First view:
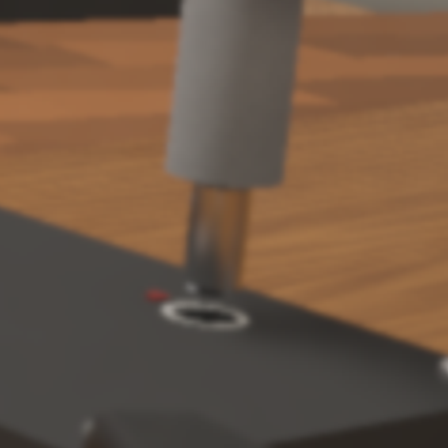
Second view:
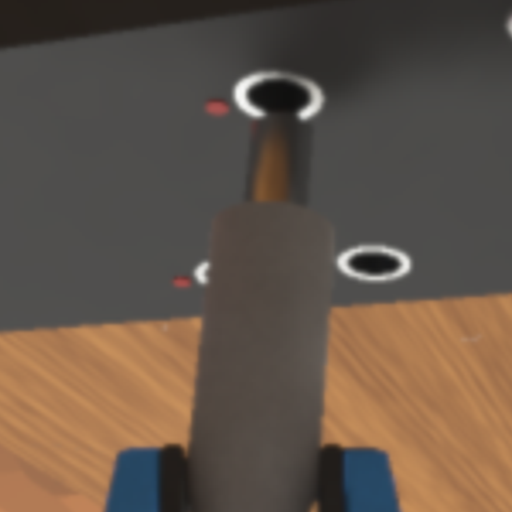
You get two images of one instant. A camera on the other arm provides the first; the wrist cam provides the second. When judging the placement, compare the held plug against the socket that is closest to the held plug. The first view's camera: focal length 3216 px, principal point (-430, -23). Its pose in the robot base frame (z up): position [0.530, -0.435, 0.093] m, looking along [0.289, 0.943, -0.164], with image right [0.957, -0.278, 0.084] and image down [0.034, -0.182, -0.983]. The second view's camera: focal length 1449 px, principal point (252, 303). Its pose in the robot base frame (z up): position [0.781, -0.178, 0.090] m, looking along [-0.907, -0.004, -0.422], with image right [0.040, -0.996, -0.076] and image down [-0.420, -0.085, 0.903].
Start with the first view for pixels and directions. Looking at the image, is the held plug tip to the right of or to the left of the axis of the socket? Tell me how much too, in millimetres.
right, 0.3 mm
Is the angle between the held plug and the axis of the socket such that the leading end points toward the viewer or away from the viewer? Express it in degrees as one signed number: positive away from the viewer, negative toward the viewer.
0
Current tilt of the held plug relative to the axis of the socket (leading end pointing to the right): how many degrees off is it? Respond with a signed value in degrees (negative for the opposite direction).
0
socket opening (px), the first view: (204, 315)
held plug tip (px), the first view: (210, 291)
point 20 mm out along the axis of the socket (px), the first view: (230, 103)
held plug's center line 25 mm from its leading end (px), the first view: (241, 24)
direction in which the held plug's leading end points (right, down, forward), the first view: [-0.08, 0.98, 0.16]
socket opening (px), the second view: (278, 96)
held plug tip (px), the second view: (283, 120)
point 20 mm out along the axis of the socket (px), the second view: (262, 299)
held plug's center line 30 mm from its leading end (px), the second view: (255, 442)
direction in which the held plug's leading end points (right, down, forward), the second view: [0.08, -0.91, 0.42]
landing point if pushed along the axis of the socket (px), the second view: (284, 97)
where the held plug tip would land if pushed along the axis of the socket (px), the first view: (207, 317)
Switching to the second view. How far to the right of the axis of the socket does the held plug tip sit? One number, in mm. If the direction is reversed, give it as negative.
0.5
